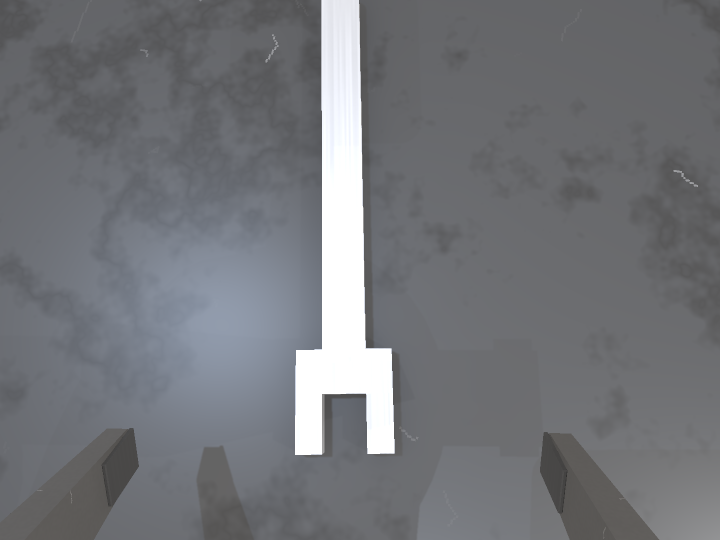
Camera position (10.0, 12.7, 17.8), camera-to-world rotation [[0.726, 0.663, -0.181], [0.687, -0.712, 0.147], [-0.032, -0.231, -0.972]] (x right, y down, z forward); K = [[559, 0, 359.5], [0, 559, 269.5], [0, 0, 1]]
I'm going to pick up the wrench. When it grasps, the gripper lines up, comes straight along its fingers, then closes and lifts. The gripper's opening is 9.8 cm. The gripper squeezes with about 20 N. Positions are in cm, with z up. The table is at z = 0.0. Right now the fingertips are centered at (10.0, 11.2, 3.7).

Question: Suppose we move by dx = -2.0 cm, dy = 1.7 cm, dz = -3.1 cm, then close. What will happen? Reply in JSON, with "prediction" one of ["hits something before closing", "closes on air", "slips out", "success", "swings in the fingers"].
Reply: {"prediction": "success"}
